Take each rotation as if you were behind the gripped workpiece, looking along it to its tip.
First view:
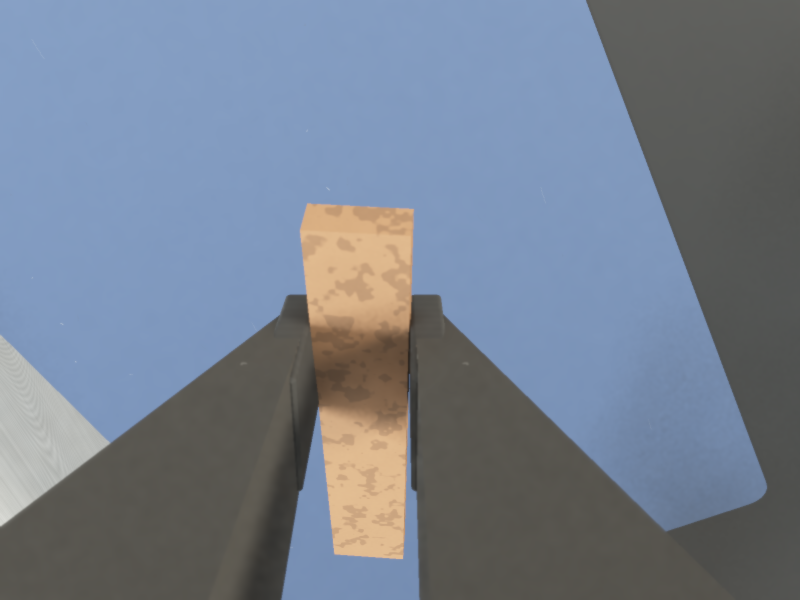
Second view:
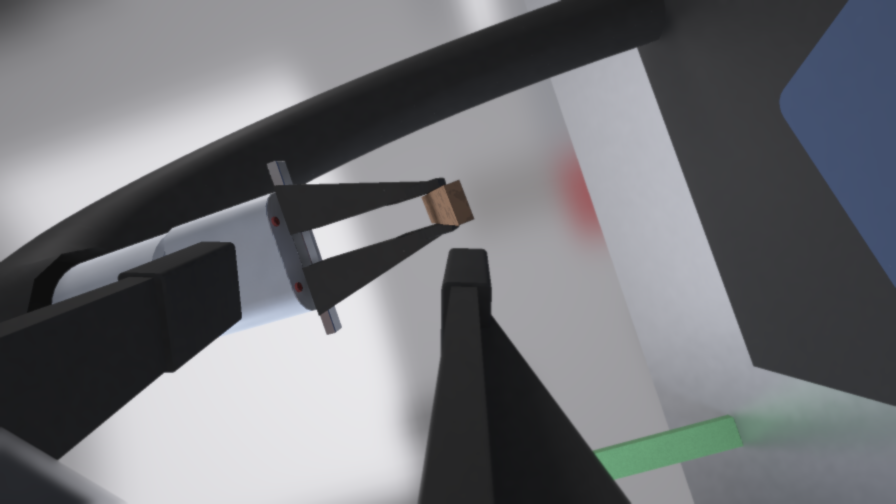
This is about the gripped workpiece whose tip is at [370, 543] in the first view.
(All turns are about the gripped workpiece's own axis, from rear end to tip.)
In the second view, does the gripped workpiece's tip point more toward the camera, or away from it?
toward
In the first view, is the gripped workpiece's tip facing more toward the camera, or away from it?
away
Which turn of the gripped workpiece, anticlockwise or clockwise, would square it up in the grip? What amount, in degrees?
anticlockwise, 4°
